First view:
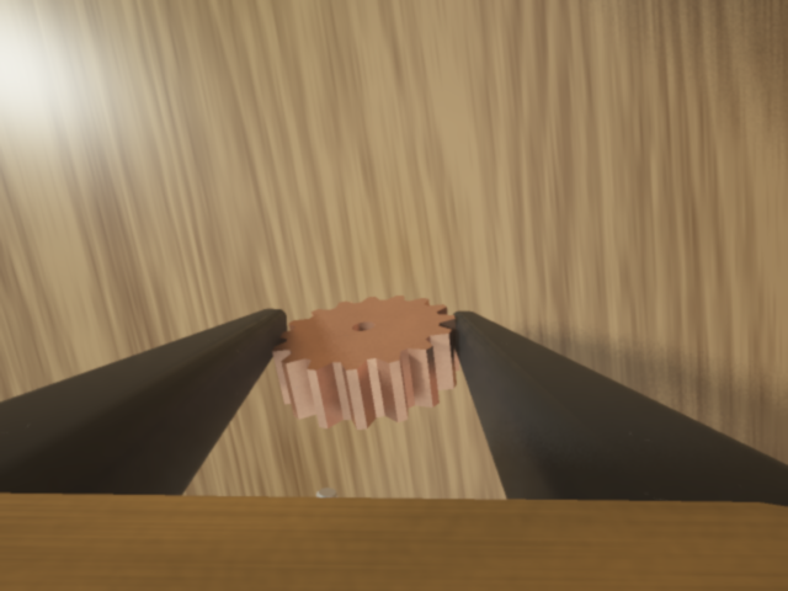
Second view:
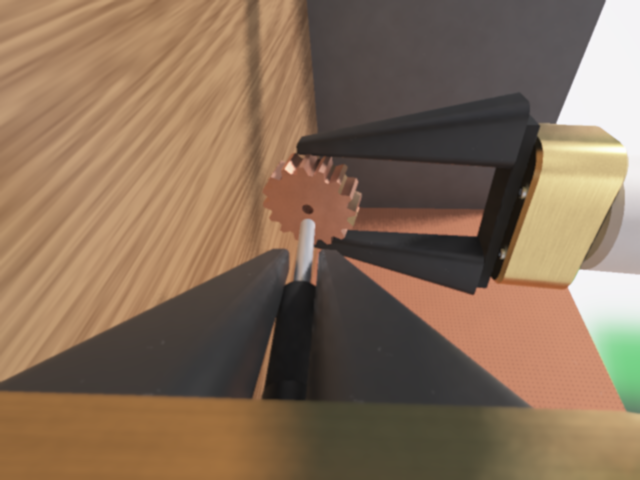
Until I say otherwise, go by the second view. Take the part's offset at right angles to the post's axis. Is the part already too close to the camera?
No
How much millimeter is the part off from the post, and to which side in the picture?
0.8 mm to the left
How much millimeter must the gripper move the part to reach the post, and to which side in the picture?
0.8 mm to the right
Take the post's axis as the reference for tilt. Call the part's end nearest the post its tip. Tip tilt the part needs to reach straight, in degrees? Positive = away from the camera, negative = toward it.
-13°
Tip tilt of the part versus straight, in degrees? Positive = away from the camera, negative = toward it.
+13°
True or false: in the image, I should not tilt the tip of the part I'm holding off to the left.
True
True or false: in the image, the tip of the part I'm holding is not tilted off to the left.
False
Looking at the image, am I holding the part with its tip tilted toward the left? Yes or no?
Yes
